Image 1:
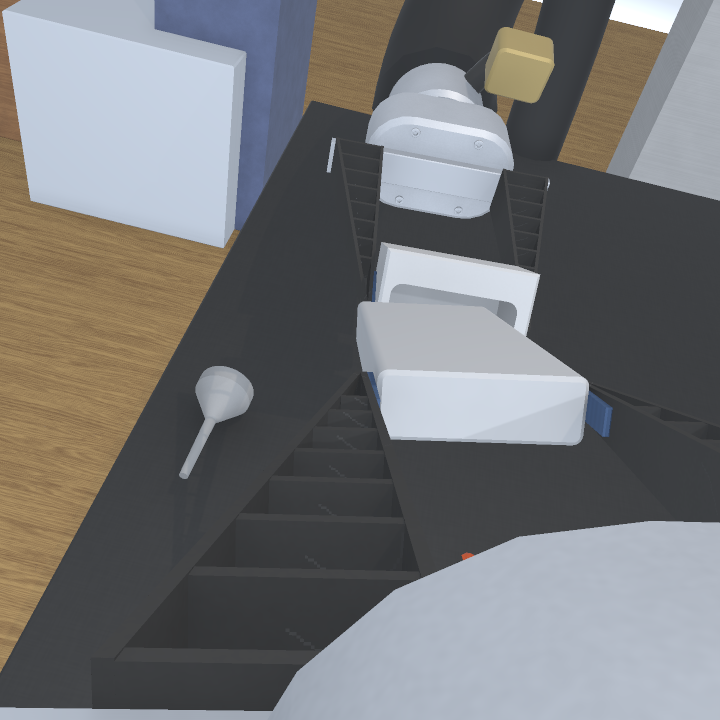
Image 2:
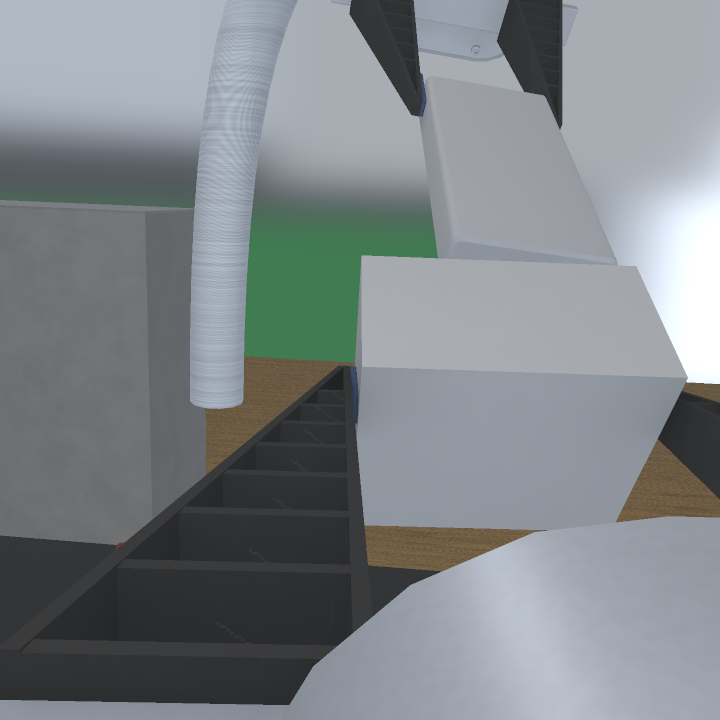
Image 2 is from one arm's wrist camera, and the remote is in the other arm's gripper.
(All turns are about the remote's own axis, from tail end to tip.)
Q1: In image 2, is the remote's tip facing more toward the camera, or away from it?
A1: toward
